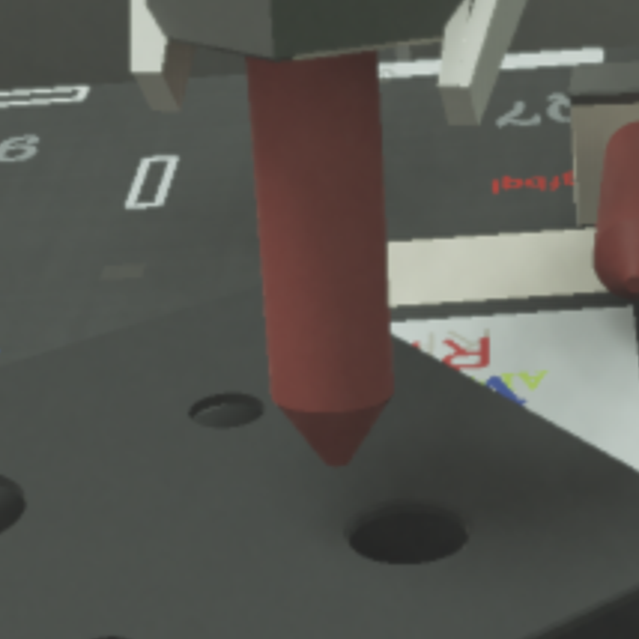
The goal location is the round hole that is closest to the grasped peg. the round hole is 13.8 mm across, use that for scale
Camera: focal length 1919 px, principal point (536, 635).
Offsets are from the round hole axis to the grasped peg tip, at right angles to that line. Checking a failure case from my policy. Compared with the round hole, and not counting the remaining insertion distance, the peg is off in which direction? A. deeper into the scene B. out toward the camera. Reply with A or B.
A

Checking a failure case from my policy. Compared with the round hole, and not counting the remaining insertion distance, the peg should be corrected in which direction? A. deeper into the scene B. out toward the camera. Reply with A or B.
B

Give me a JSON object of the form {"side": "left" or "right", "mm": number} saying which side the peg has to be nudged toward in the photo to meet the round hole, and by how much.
{"side": "right", "mm": 7.5}

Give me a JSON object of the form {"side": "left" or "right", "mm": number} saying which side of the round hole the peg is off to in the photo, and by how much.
{"side": "left", "mm": 7.5}

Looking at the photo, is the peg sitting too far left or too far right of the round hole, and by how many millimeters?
Too far left, 7.5 mm

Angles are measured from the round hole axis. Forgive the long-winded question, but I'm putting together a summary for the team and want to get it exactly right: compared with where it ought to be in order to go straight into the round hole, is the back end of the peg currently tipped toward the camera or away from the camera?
Away

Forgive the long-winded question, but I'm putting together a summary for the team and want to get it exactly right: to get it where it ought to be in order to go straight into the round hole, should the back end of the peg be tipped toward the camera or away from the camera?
Toward

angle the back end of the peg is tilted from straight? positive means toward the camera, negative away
-9°
